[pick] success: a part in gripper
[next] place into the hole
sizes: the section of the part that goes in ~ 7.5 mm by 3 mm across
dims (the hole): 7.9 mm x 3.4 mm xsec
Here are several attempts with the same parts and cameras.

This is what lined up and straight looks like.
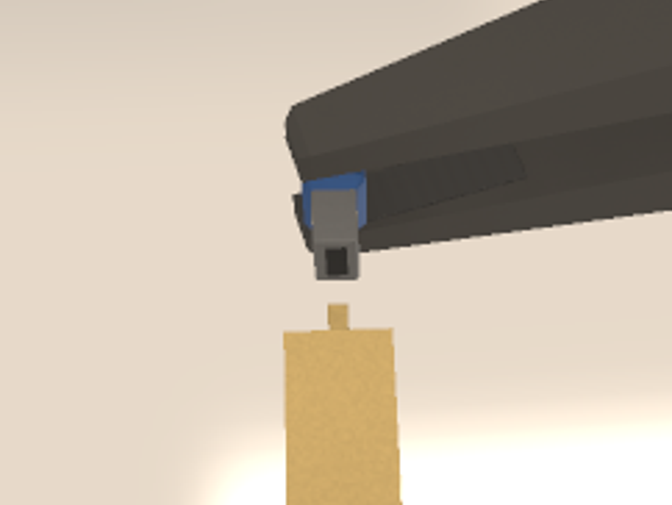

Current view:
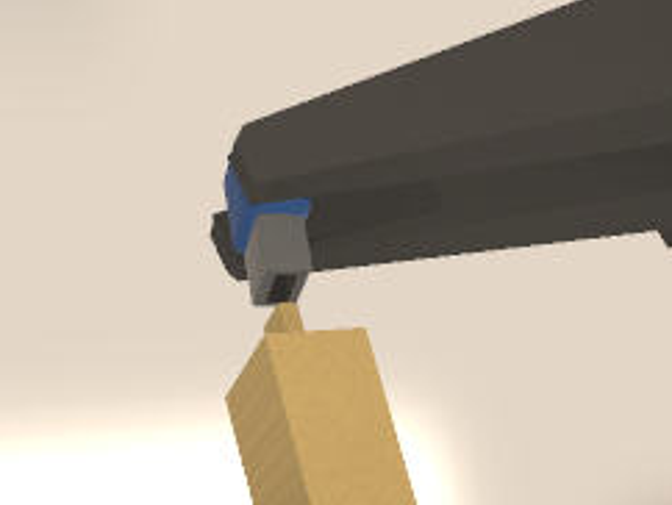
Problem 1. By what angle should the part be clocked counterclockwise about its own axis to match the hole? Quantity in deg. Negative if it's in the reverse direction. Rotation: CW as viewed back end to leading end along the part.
6
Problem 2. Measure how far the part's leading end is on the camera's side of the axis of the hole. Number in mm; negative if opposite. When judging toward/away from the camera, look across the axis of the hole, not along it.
-1
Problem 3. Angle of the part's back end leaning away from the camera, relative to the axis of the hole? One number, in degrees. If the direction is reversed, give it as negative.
3
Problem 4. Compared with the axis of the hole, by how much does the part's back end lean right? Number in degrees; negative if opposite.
5
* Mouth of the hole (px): (281, 288)
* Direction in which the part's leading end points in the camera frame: [-0.27, -0.93, 0.26]
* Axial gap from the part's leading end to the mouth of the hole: 4 mm

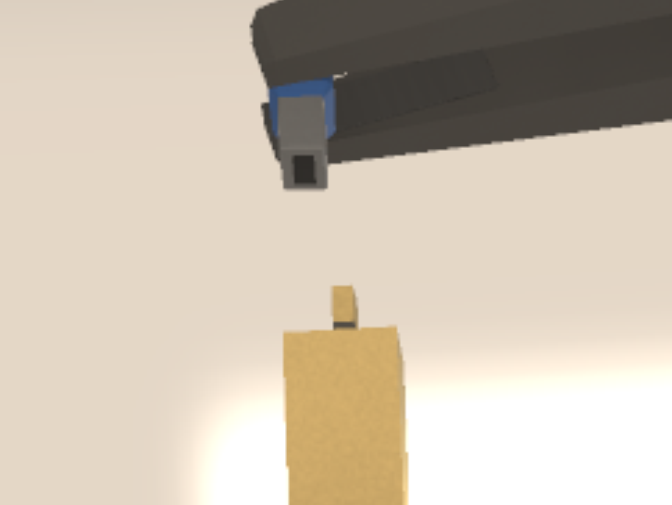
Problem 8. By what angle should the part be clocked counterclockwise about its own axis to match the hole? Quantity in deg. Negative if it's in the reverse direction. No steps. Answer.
-5
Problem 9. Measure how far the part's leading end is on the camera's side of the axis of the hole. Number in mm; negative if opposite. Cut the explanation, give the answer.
5
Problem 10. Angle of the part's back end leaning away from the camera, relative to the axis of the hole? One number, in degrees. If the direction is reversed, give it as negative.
11
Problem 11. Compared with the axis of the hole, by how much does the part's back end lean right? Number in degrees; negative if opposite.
0
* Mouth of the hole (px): (304, 170)
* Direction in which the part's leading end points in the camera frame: [-0.04, -0.99, 0.11]
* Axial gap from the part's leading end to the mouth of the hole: 24 mm

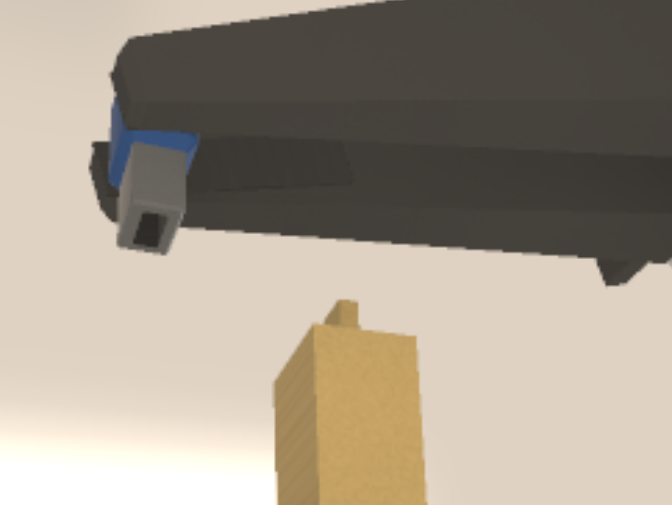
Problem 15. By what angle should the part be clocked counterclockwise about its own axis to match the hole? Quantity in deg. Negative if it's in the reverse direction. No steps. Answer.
-1
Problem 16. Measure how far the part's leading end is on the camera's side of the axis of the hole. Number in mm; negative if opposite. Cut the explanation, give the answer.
-20
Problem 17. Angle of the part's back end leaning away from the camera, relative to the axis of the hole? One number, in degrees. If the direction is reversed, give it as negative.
2
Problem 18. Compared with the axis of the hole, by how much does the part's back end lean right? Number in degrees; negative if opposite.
0
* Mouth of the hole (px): (150, 230)
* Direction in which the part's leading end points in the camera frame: [-0.05, -0.95, 0.31]
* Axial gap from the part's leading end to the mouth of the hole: 0 mm

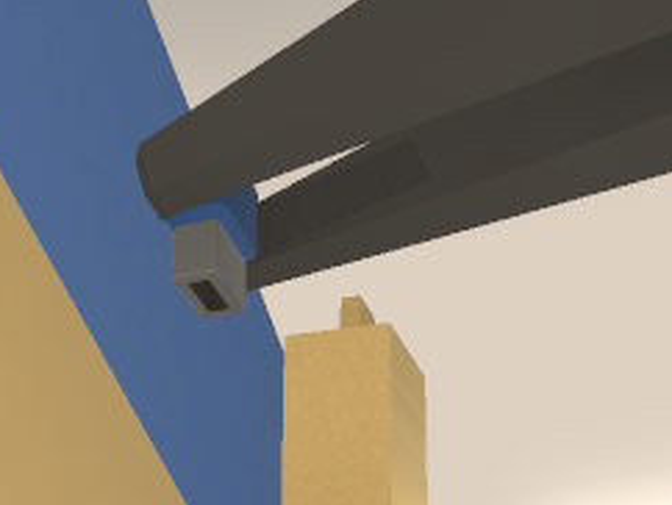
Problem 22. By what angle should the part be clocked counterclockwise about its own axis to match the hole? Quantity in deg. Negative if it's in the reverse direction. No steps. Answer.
0
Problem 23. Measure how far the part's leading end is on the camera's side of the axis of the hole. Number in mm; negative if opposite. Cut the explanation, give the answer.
-1
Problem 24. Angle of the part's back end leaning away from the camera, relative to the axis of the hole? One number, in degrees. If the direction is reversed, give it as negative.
8
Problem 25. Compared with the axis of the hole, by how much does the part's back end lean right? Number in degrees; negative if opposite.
0
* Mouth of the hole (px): (209, 296)
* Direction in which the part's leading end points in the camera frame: [-0.01, -0.96, 0.28]
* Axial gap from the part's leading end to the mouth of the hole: 1 mm
